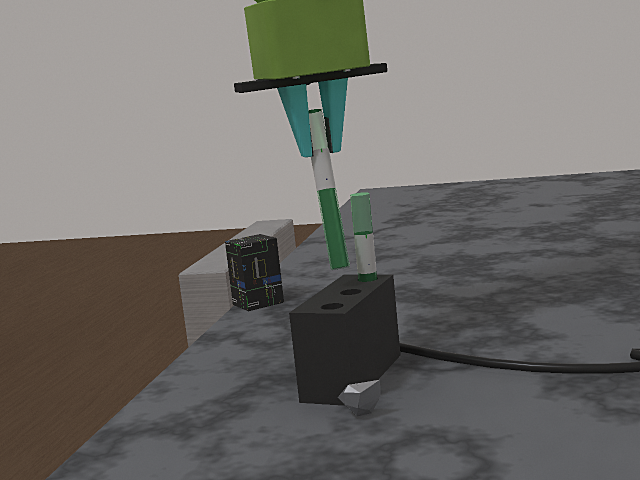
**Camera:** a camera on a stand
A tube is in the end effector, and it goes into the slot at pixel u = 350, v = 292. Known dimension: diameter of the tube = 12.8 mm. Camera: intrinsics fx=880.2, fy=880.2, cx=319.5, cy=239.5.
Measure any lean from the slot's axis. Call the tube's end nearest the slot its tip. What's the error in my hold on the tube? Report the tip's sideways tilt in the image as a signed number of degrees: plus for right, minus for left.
4°
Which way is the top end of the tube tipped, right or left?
It's tipped left.
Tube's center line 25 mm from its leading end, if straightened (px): (336, 231)
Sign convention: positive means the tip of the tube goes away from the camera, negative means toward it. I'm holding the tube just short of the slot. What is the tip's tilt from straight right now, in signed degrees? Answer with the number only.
-14
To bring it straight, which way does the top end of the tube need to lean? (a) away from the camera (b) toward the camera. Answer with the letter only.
b
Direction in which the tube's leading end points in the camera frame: [0.18, 0.98, -0.05]
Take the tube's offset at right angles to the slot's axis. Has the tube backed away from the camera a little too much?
Yes
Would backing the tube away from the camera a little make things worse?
Yes
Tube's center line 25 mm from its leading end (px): (333, 231)
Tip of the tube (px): (340, 268)
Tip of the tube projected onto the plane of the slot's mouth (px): (342, 287)
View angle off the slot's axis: 75°
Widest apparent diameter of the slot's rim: 22 px
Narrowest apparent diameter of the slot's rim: 6 px
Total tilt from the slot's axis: 14°
